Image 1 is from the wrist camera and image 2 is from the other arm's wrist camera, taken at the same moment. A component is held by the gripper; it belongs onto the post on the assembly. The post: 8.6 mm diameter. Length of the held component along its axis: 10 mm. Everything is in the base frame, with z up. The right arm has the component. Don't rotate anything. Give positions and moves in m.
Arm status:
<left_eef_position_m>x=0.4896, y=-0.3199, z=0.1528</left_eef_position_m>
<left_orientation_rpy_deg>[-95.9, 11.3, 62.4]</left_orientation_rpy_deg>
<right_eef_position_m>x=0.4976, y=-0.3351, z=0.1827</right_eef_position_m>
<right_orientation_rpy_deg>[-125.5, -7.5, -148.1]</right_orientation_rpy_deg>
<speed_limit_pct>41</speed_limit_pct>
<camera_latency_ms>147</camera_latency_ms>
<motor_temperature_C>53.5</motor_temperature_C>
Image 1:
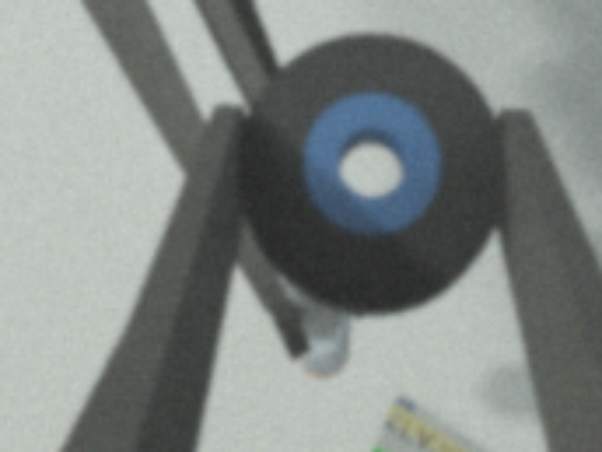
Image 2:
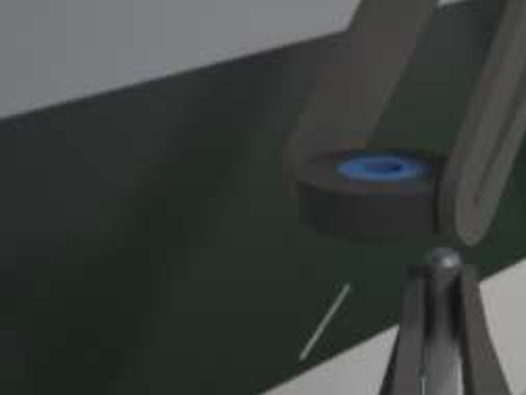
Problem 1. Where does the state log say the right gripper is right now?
x=0.4976, y=-0.3351, z=0.1827
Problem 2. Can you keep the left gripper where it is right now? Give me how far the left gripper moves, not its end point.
x=0.0000, y=0.0000, z=0.0000
